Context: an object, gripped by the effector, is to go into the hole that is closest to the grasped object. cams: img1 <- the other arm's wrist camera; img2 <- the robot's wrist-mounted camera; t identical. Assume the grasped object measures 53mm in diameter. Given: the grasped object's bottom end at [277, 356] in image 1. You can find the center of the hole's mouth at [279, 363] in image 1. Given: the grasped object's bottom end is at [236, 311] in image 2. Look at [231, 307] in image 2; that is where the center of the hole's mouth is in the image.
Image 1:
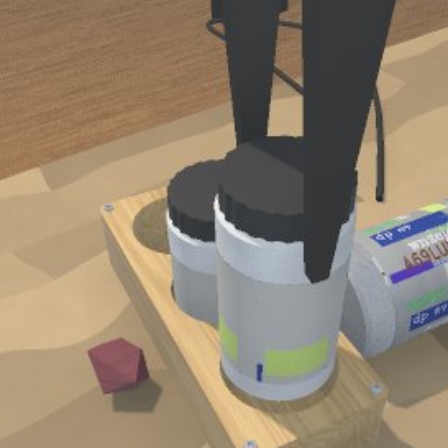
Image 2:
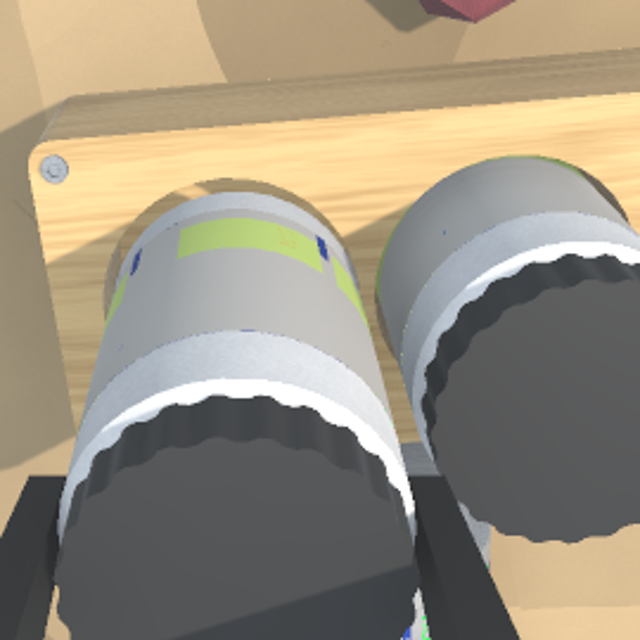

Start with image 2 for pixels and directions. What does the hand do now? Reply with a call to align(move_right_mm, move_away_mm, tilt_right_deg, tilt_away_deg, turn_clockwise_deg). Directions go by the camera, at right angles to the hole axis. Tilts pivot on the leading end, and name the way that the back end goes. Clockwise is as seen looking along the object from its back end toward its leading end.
align(-1.2, 0.7, 0, 0, 0)
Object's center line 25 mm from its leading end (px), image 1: [279, 320]
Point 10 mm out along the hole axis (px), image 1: [280, 349]
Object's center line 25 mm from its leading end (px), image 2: [236, 360]
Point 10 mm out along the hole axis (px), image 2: [231, 325]
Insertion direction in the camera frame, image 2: [0.00, -0.55, 0.84]
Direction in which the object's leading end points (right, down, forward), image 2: [0.00, -0.55, 0.84]
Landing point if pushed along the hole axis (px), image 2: [236, 304]
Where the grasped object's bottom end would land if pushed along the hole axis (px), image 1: [277, 361]
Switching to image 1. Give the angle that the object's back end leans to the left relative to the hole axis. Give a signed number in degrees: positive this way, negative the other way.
0
